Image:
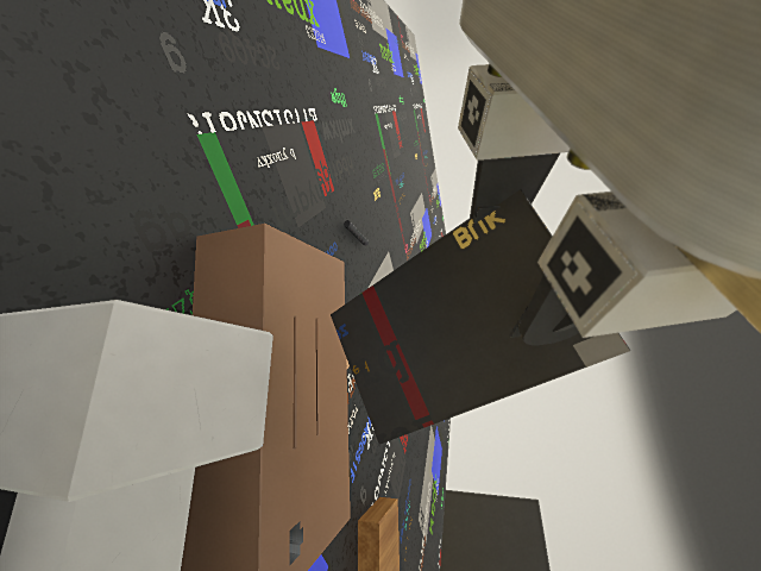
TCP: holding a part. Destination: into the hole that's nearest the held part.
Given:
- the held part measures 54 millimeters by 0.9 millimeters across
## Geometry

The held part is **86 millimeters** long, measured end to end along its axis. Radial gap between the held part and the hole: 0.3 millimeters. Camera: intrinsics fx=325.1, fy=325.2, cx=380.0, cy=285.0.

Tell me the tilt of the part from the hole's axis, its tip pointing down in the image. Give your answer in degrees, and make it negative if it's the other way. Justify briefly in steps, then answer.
Tip at (353, 375)
50 mm back along its center line: (459, 318)
If it were straight, that would be at (484, 374)
The difference has a component of 52.5 px up in the image
At about 3.01 px/mm, that's 52.5 / 3.01 = 17.4 mm
Its back end leans asin(17.4 / 50) = 20° that way, so its tip points down in the image
Final answer: 20
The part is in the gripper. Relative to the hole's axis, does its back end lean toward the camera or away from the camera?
toward
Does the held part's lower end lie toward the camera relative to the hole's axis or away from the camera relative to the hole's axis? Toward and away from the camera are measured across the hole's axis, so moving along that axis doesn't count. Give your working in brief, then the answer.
Tip at (353, 375), hole at (295, 380)
Gap along the axis ≈ 28.5 mm
Pushed straight in, it lands at (292, 375)
Its miss has a component of 3.1 px toward the camera
Scale that way ≈ 1.35 px/mm
Offset = 3.1 / 1.35 = 2.3 mm
Final answer: toward
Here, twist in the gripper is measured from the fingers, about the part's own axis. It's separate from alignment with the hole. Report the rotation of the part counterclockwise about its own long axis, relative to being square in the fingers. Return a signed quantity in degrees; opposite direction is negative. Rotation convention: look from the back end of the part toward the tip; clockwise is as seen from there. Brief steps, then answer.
Across its tip, its midline runs from (331, 317) to (378, 440)
Square in the fingers, that would run from (347, 320) to (360, 444)
So it's rolled about 22° counterclockwise
Final answer: 22
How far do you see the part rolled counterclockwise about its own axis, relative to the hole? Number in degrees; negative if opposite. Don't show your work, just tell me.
1
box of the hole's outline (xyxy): [294, 318, 296, 446]
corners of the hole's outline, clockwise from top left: (294, 318), (296, 319), (296, 445), (294, 446)
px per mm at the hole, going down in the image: 2.4
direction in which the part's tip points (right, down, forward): [-0.73, 0.50, 0.46]
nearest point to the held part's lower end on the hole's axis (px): (355, 380)
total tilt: 27 degrees
